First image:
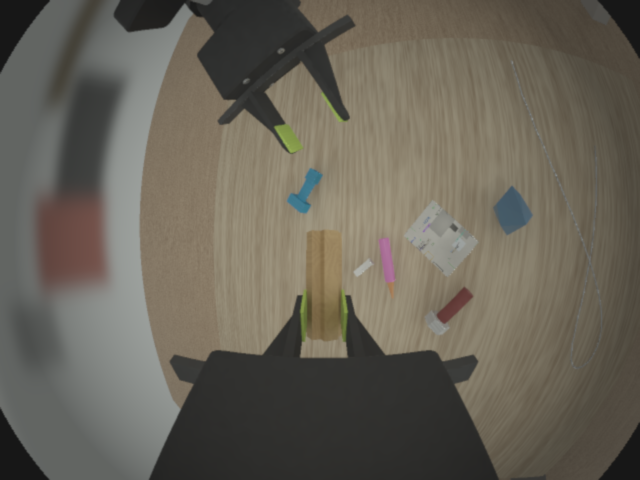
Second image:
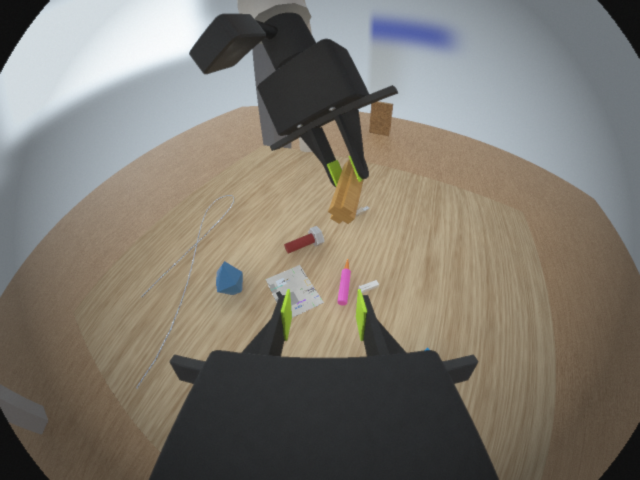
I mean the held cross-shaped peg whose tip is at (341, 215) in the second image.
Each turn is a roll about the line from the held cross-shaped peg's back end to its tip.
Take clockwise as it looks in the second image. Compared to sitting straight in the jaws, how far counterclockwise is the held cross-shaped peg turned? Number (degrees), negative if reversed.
26.0

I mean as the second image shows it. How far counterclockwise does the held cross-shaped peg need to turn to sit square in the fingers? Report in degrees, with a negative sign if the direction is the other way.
-26.0

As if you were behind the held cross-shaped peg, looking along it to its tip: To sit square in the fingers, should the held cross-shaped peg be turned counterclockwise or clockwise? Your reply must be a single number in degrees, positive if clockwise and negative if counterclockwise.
-26.0

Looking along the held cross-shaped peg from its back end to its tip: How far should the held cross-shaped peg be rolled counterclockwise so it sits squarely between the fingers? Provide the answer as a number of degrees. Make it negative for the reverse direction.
26.0
